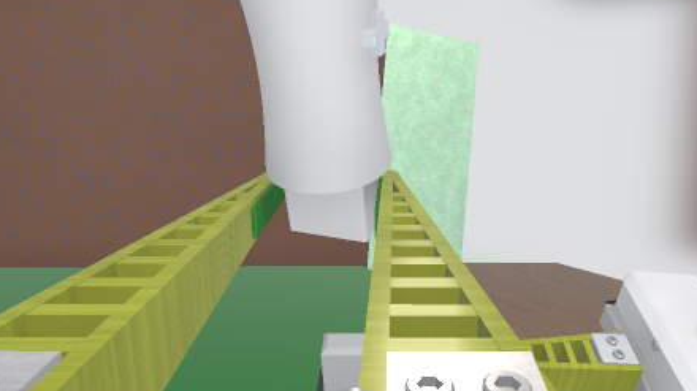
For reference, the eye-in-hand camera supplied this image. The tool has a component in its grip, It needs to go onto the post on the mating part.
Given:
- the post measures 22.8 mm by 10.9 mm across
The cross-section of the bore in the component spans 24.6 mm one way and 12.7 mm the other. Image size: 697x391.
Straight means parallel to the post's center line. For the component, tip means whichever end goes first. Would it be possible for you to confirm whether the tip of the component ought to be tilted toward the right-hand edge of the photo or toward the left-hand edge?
It ought to be tilted toward the left-hand edge.
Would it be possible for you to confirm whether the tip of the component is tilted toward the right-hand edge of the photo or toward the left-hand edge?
It is tilted toward the right-hand edge.
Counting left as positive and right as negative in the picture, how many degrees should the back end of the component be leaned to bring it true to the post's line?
-3°
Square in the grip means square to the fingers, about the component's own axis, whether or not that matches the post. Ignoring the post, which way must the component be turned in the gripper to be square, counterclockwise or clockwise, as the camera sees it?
It must be turned counterclockwise in the gripper.
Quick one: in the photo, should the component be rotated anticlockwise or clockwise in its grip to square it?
It should be rotated anticlockwise in its grip.
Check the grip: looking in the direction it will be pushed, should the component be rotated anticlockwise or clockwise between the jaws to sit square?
It should be rotated anticlockwise between the jaws.
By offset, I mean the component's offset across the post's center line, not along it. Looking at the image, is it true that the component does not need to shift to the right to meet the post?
No
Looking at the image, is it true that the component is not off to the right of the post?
Yes
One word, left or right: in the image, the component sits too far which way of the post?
left
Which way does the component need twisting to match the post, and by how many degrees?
Counterclockwise, 18°
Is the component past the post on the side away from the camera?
No
